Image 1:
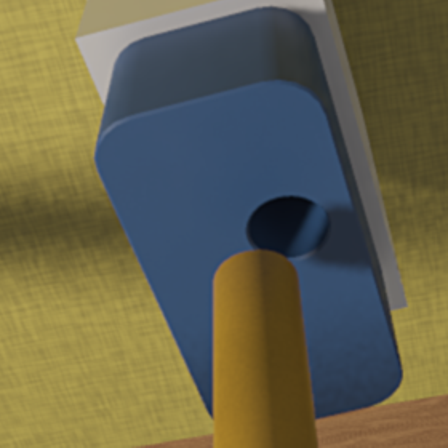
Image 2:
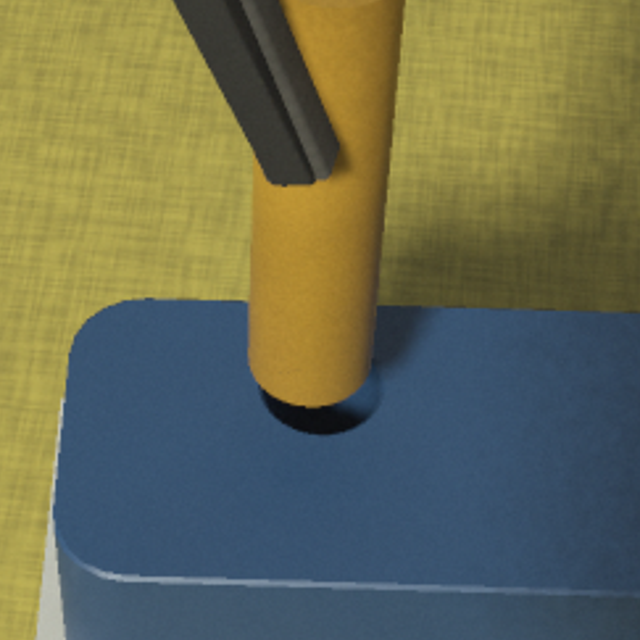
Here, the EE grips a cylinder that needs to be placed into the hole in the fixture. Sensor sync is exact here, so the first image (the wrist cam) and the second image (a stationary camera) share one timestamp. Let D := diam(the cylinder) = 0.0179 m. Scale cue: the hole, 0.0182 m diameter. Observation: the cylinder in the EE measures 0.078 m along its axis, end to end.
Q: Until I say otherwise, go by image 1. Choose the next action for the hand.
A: Move the cylinder 0.78 cm to the right and 0.06 cm further from the camera. Then slide it straight in.
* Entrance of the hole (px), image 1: [288, 229]
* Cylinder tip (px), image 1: [256, 282]
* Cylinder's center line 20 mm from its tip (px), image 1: [260, 358]
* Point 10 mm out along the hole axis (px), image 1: [291, 260]
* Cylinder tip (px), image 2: [310, 356]
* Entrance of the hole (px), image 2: [321, 382]
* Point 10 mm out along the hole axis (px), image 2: [324, 343]
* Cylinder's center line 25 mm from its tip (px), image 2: [316, 244]
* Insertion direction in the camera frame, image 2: [-0.01, 0.66, 0.75]
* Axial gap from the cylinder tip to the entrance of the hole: 1.65 cm
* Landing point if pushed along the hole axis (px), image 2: [306, 422]
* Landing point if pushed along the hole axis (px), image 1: [254, 229]
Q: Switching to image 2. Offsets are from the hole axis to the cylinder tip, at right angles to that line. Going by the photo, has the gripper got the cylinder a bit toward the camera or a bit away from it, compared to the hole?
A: A bit toward the camera, 7.5 mm.
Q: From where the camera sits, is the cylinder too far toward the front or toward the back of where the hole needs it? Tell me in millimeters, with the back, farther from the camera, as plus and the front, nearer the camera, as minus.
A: -7.5 mm
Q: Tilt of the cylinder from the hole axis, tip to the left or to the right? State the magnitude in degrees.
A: 0°
